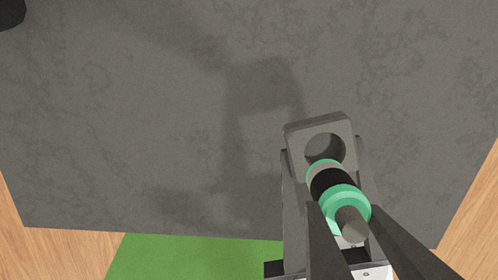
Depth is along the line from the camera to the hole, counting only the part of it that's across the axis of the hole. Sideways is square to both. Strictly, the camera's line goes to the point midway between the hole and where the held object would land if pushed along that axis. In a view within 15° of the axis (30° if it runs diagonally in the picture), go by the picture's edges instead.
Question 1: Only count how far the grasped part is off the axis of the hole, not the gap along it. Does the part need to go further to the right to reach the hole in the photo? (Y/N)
Y
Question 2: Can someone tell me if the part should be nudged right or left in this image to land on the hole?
It should be nudged right.
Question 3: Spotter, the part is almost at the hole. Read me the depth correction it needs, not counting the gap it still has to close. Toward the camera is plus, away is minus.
-4 mm
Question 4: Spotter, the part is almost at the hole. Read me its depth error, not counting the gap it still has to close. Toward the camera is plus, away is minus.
+4 mm
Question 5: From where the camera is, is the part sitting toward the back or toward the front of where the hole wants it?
front
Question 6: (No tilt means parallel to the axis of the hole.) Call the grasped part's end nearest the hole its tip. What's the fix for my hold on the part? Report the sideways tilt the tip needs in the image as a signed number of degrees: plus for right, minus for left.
2°
